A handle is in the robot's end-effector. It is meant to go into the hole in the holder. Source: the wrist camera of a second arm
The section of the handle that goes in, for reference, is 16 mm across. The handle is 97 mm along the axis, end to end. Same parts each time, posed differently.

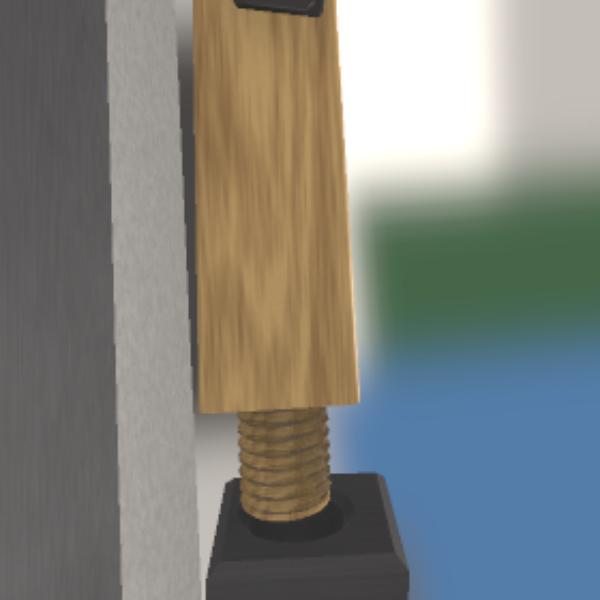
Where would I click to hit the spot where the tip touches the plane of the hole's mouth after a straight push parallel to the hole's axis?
(286,511)

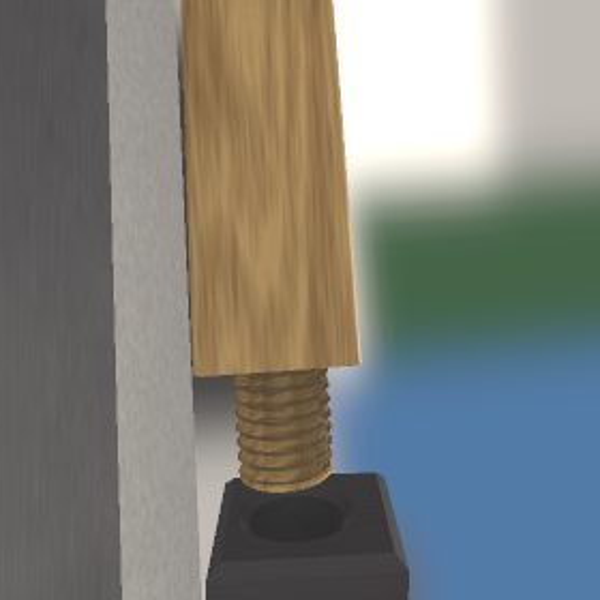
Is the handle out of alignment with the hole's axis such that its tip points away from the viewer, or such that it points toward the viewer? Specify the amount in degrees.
1° toward
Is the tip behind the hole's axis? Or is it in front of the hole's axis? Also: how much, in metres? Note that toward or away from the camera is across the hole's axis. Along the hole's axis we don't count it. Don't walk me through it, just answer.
0.0043 m in front
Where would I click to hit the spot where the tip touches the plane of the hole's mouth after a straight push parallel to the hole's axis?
(286,524)

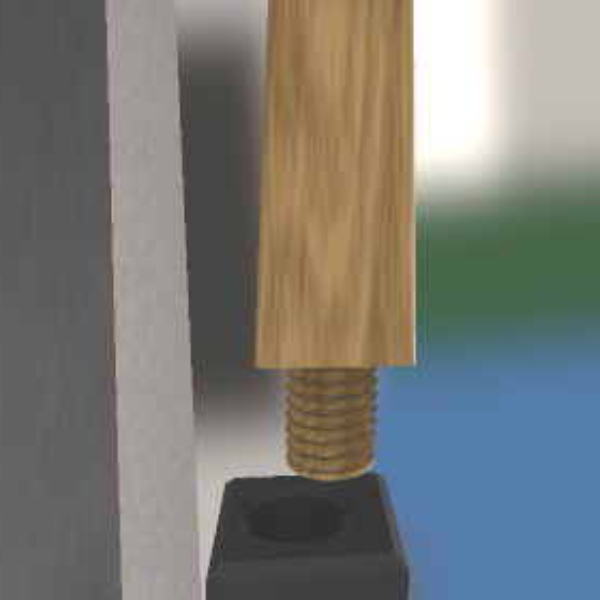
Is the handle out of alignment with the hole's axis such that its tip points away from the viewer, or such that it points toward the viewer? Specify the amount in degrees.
1° away
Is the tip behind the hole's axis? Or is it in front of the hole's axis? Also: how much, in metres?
0.0002 m behind
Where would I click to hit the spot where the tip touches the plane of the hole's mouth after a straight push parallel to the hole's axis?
(330,509)
